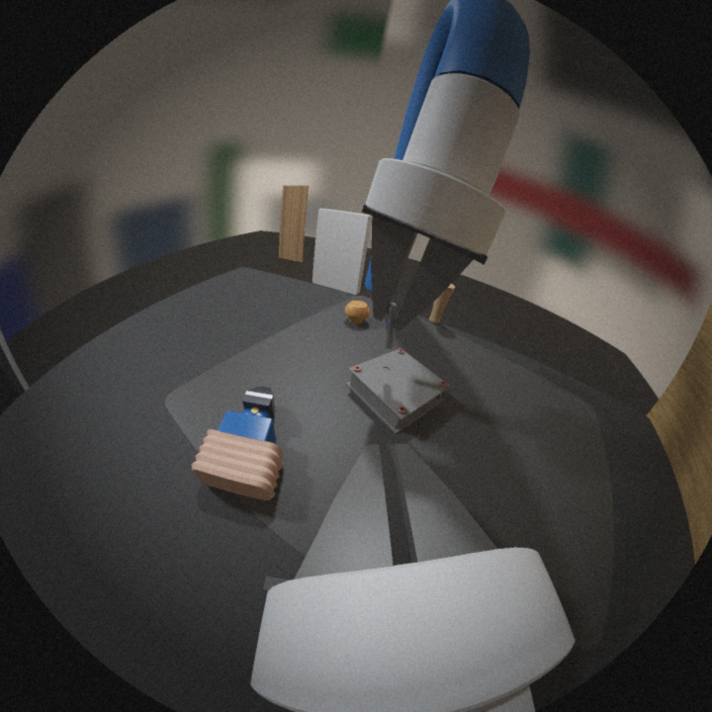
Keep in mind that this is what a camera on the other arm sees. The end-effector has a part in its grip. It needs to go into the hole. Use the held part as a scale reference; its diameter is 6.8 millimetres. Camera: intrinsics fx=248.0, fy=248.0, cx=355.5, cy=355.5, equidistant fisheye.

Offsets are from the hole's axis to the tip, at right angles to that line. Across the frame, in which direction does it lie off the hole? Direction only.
left

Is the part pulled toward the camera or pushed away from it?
pulled

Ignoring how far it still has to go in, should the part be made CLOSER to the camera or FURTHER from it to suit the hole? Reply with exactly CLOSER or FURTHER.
FURTHER

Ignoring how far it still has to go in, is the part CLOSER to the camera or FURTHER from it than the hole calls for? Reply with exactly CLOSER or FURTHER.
CLOSER

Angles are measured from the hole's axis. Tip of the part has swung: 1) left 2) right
2

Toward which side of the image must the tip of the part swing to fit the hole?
Left

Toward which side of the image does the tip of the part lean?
Right
